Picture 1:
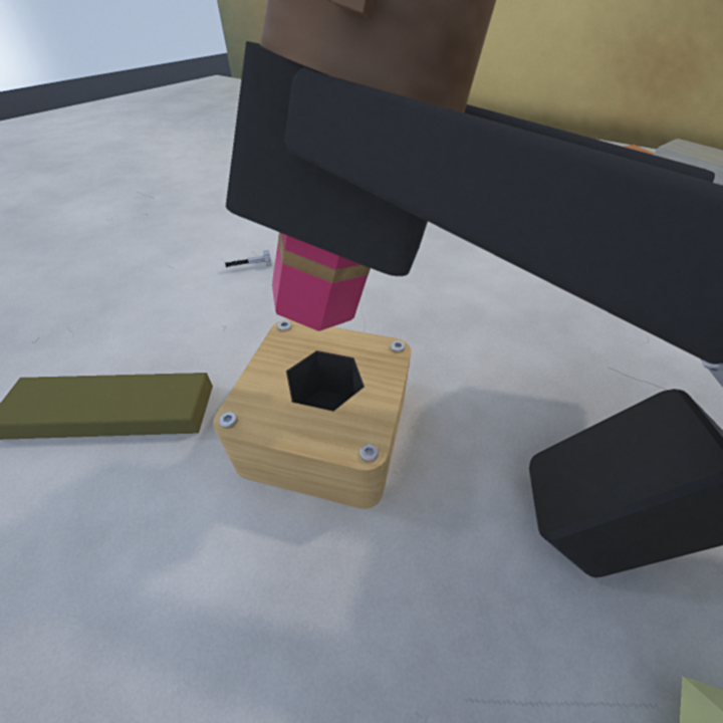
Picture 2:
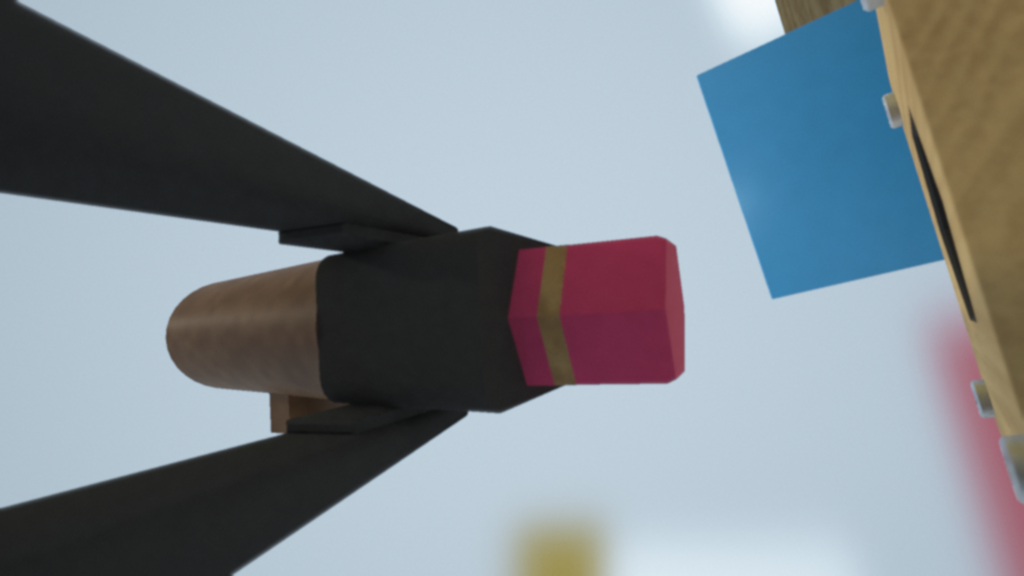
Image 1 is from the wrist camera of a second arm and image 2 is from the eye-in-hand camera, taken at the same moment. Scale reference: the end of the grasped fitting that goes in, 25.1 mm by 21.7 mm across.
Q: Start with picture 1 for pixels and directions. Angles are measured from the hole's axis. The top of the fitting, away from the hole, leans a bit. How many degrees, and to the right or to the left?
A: 16° to the right
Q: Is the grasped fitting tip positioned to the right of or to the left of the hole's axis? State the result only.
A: left
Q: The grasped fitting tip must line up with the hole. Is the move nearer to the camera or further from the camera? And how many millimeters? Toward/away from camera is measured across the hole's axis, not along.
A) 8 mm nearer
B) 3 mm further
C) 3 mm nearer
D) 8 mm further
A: B
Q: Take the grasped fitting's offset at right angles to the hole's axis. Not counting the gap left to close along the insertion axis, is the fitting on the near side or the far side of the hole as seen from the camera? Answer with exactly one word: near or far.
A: near
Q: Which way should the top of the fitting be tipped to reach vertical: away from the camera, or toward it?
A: toward
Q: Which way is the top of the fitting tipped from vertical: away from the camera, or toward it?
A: away
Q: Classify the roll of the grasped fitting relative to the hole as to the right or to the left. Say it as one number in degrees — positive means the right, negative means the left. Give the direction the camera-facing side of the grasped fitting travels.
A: -2
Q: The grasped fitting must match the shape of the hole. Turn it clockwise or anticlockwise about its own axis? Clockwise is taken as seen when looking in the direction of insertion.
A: anticlockwise
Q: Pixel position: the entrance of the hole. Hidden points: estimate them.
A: x=324, y=378
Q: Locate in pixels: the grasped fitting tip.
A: x=312, y=305
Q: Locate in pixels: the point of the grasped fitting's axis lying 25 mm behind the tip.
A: x=331, y=218
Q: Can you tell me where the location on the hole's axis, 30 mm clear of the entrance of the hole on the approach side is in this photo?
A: x=318, y=313
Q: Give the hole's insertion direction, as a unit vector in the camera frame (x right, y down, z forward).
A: [-0.01, 0.68, 0.73]
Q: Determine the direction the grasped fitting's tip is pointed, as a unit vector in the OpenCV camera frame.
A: [-0.27, 0.73, 0.63]
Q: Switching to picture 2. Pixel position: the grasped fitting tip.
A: x=676, y=308
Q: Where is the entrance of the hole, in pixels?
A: x=941, y=218
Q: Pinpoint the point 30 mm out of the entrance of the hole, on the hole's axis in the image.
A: x=703, y=281
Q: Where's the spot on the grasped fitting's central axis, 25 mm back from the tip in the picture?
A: x=526, y=317
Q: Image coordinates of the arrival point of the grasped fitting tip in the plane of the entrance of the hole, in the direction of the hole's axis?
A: x=948, y=242
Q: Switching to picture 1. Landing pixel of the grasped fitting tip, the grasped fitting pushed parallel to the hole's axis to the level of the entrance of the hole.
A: x=320, y=384
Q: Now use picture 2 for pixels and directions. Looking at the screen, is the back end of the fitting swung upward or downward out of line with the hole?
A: upward
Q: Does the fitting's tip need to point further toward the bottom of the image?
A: No
